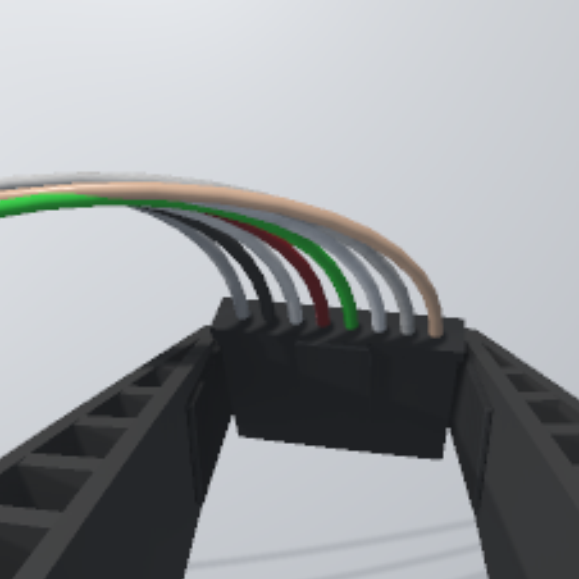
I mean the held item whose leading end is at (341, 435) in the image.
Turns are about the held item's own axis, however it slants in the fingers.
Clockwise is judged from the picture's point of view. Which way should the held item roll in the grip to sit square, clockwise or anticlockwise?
anticlockwise
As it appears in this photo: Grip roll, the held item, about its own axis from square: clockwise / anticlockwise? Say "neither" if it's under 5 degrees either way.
clockwise
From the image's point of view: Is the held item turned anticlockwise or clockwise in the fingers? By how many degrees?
8.6 degrees clockwise
